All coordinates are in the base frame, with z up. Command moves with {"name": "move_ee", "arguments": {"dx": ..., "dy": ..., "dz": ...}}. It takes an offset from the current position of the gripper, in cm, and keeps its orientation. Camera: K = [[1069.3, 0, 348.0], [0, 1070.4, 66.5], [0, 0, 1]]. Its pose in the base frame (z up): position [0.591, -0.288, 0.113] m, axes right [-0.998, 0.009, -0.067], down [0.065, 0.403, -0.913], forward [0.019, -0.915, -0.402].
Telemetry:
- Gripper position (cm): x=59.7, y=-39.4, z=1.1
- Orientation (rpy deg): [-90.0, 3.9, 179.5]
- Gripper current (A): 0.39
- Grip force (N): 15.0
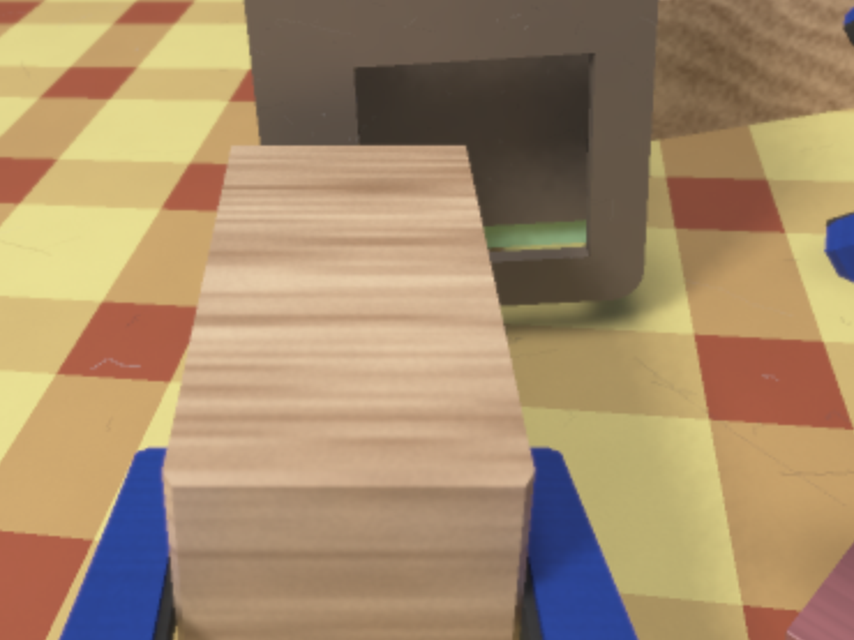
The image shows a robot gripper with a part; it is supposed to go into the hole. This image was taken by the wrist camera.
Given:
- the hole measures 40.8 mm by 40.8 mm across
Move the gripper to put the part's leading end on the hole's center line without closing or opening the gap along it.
{"name": "move_ee", "arguments": {"dx": -2.3, "dy": 0.0, "dz": 0.7}}
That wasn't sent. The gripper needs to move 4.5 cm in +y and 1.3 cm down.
{"name": "move_ee", "arguments": {"dx": 0.0, "dy": 4.5, "dz": -1.3}}
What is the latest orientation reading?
[-90.0, 3.9, 179.5]
